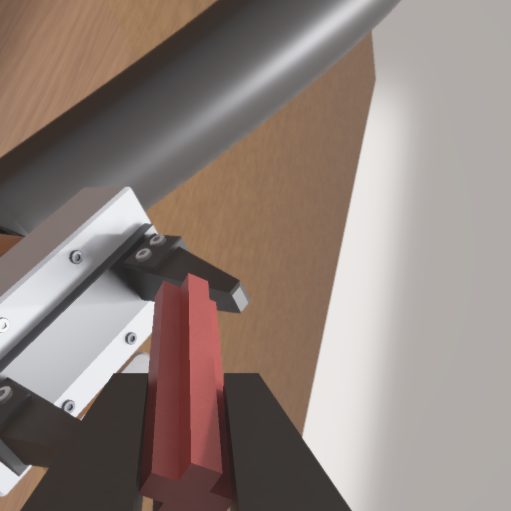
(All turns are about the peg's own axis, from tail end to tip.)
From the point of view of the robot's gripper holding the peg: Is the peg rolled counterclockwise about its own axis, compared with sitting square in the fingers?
no

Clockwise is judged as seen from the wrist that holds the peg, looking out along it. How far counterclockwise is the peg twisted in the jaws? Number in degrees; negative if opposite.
-26

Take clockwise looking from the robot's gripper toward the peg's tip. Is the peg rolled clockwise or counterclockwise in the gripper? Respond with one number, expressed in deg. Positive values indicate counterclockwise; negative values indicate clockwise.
-26

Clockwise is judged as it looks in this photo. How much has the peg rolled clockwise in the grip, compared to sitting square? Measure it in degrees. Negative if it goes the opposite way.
26
